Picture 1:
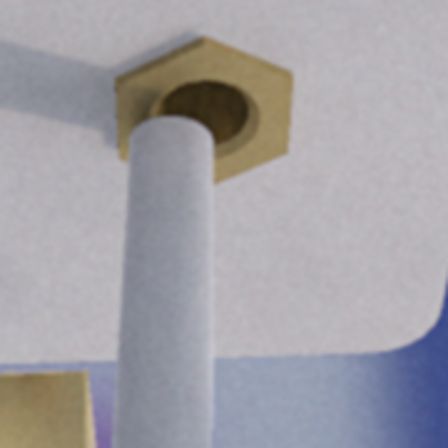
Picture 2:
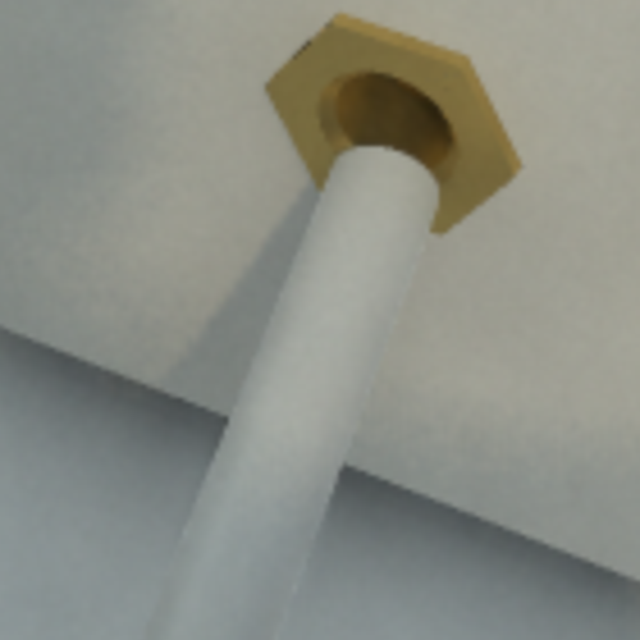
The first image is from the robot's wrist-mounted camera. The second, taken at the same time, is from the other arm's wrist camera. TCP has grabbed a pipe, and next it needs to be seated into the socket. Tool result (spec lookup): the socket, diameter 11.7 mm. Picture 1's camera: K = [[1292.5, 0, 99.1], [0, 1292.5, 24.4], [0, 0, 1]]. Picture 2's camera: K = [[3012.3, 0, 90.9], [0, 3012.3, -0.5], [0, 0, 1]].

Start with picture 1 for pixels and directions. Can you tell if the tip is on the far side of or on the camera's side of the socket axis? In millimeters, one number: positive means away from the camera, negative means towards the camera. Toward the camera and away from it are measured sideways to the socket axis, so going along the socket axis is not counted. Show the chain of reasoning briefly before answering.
Picture 1: tip at (171, 142), socket at (203, 121)
Picture 2: tip at (385, 185), socket at (387, 131)
Let g be the gap along the axis, d the offset away from picture 1's camera, and s the offset to the right in picture 1
s ≈ -4.3 mm
In picture 1 it looks 2.3 mm out along the axis: 0.69 g + 0.72 d + 0.01 s = 2.3
In picture 2 it looks 4.3 mm out along the axis: 0.74 g - 0.26 d - 0.62 s = 4.3
Solving: g = 2.5 mm, d = 0.9 mm
Final answer: 0.9

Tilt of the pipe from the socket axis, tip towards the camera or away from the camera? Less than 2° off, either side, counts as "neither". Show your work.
If it were straight, the pipe would be seen about 45° from end-on
It's seen about 52° from end-on
Its tail end leans 52 - 45 = 7° away from the camera, so its tip points towards the camera
Final answer: Towards

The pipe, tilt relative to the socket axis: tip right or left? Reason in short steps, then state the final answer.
Tip at (171, 142)
30 mm back along its center line: (164, 362)
If it were straight, that would be at (185, 342)
The difference has a component of 22.8 px left
At about 9.3 px/mm, that's 22.8 / 9.3 = 2.5 mm
Its tail end leans asin(2.5 / 30) = 5° that way, so its tip points right
Final answer: Right
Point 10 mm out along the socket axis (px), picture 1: (209, 179)
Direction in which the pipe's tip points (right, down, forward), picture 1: [0.06, -0.73, 0.68]
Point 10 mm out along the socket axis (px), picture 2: (343, 201)
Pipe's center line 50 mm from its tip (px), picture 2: (213, 626)
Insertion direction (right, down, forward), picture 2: [0.46, -0.59, 0.66]
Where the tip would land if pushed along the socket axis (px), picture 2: (396, 168)
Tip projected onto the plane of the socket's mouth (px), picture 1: (170, 129)

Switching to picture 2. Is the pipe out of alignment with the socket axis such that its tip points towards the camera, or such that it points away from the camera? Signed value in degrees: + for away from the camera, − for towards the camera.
-2

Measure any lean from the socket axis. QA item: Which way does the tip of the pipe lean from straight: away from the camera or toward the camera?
The tip leans 2° toward the camera.
